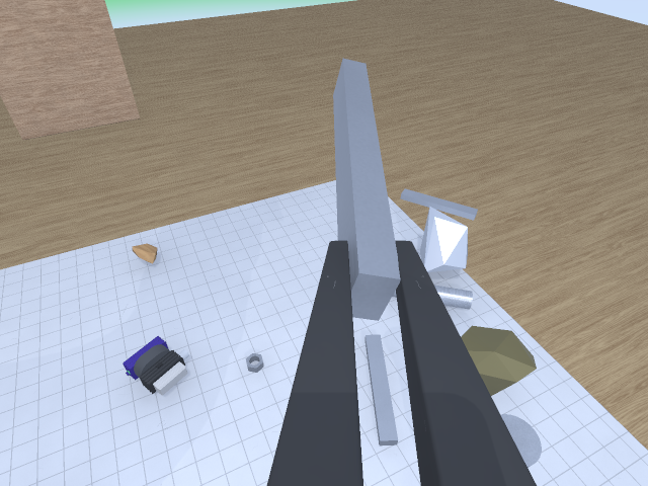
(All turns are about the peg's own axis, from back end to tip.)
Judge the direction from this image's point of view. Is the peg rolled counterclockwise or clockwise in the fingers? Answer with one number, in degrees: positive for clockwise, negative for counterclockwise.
13.0
